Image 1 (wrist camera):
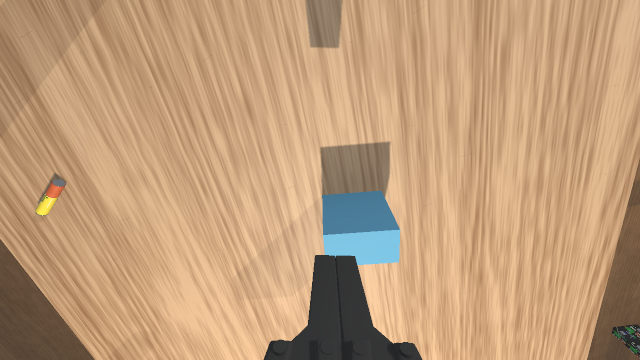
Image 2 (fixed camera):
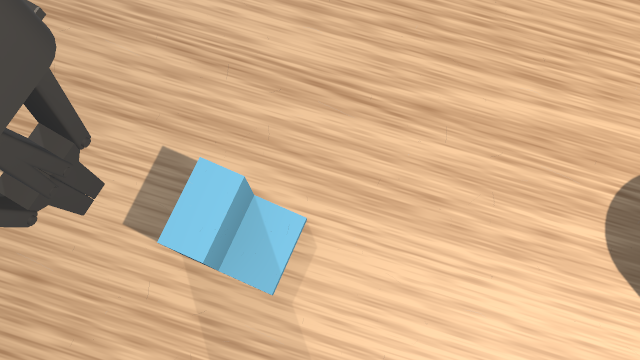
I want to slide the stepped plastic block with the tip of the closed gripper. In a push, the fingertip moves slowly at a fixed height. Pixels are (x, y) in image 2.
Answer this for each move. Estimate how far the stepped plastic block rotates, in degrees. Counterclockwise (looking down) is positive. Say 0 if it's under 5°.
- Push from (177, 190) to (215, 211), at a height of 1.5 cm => -7
